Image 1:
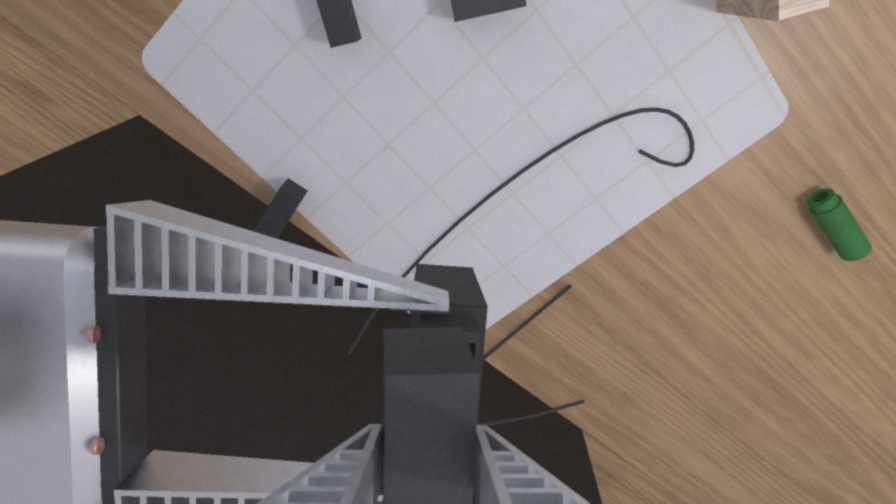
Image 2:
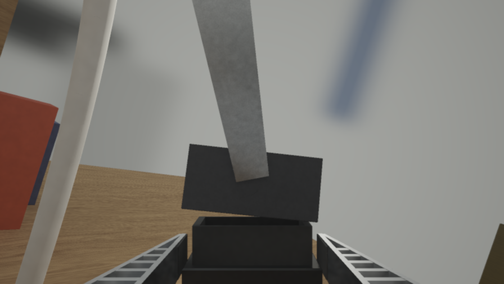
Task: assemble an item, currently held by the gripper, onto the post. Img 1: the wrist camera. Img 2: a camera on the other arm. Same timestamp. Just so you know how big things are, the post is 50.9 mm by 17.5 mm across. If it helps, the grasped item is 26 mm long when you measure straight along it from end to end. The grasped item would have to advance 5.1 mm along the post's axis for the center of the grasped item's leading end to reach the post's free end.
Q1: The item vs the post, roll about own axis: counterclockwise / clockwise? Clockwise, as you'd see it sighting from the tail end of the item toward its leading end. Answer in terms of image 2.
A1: counterclockwise

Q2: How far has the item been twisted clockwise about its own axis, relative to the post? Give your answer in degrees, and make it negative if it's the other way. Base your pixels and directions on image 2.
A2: -3

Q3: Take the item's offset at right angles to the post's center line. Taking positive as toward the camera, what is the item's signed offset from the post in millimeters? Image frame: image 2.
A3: +7 mm

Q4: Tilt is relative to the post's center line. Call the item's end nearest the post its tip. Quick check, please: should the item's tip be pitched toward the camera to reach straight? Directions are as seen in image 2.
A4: No

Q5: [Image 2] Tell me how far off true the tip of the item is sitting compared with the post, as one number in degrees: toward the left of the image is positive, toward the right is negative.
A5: 6°

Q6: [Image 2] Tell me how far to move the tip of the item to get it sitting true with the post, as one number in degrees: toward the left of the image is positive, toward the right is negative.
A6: -6°
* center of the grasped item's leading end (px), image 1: (420, 417)
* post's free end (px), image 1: (443, 415)
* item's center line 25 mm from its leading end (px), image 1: (429, 476)
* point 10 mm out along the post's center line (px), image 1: (444, 431)
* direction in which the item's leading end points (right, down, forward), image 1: [-0.13, -0.27, 0.95]
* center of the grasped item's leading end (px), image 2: (248, 212)
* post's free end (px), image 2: (252, 220)
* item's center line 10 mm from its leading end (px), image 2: (251, 189)
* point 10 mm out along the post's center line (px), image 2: (252, 198)
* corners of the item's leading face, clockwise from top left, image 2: (181, 208), (189, 204), (305, 216), (317, 222)
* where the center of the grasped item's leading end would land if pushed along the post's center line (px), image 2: (248, 224)
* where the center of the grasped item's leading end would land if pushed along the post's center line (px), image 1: (421, 409)
